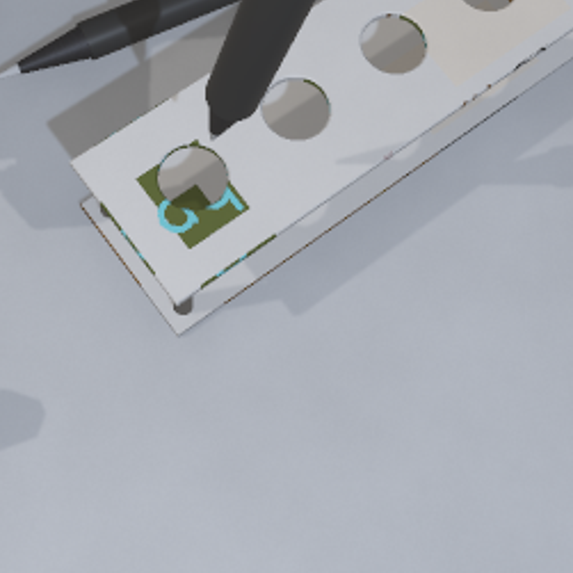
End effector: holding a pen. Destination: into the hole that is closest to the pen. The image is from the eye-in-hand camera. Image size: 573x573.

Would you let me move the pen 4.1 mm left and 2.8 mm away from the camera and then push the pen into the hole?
No. Tilt the pen's rear end 8 deg left and 3 deg away from the camera, pivoting on its bottom. Then make that move, and slide it straight in.
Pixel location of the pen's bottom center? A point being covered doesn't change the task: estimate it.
(212, 138)
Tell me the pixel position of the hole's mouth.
(193, 175)
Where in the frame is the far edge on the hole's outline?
(193, 143)
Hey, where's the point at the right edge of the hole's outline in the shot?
(228, 176)
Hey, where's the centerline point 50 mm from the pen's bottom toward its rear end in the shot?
(257, 43)
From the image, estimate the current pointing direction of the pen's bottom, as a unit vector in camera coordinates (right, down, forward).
[-0.25, 0.26, 0.93]
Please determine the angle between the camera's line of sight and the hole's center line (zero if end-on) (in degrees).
21 deg
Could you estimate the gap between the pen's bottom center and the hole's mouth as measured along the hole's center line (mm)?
29.8 mm
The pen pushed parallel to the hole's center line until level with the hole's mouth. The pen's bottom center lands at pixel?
(210, 187)
